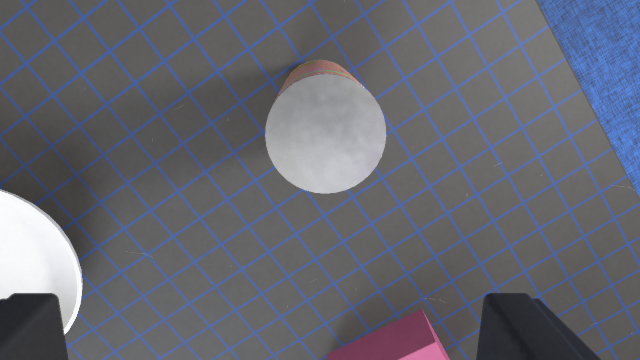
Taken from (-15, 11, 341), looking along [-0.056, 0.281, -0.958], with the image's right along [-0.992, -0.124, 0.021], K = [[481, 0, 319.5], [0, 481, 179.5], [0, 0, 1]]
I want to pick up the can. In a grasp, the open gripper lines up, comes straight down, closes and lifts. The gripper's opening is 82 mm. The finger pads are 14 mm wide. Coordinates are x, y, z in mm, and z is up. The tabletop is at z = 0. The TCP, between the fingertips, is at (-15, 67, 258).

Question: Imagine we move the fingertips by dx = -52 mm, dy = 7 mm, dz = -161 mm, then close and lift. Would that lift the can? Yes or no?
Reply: No
